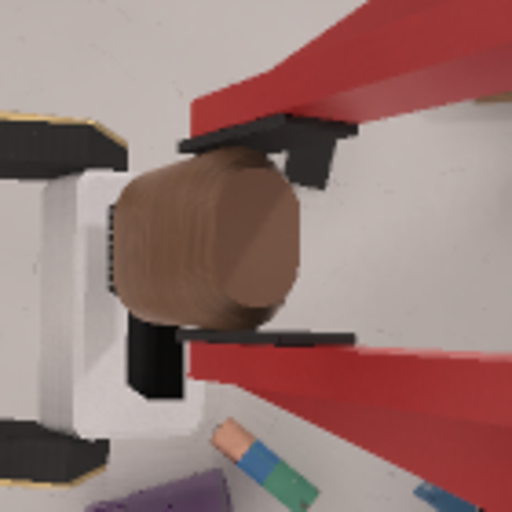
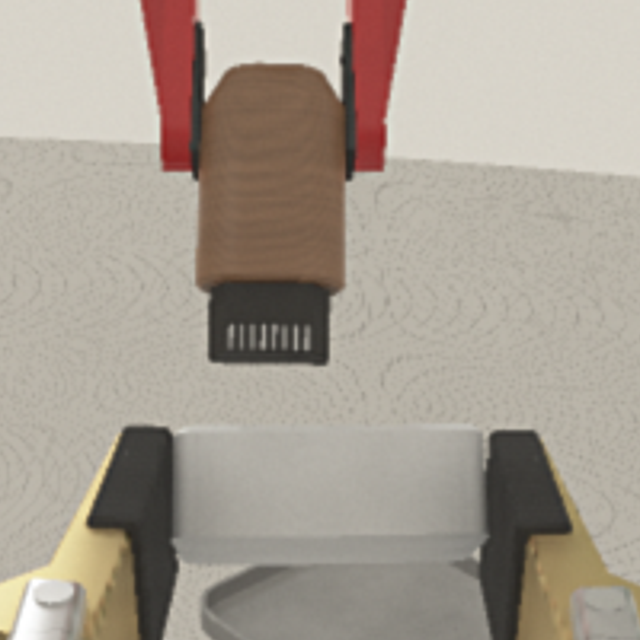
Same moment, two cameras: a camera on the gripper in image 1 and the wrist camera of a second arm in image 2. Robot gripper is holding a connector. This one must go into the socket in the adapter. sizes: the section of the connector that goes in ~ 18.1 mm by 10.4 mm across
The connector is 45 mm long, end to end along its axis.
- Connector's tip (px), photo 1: [139, 249]
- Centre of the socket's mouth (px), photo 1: [156, 345]
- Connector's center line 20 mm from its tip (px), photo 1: [183, 245]
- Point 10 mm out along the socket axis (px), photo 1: [185, 347]
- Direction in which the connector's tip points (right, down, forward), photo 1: [-0.40, -0.04, 0.91]
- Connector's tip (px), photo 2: [268, 358]
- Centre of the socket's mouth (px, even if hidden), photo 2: [369, 448]
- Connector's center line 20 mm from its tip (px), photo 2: [271, 229]
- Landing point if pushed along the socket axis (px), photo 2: [268, 433]
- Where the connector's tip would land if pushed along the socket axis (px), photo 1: [108, 252]
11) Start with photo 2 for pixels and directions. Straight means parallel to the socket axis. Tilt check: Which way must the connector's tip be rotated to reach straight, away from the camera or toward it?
The tip must be rotated 9.0° toward the camera.
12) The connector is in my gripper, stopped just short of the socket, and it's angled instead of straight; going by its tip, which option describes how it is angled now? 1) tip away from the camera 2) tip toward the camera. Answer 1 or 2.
1
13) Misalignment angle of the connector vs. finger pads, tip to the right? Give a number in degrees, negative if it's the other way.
-1.2
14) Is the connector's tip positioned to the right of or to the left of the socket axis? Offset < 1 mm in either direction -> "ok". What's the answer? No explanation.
Left
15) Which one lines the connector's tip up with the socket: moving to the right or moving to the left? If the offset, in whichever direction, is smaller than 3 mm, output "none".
Right
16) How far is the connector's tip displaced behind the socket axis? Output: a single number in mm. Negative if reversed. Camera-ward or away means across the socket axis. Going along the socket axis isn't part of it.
-10
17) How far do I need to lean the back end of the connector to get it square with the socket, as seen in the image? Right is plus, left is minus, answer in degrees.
-1.6°
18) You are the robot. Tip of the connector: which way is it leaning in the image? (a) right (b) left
b
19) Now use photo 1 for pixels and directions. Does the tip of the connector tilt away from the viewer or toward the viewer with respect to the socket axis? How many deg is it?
Away, 9.1 degrees
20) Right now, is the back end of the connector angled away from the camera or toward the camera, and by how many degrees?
Toward the camera, 9.1 degrees
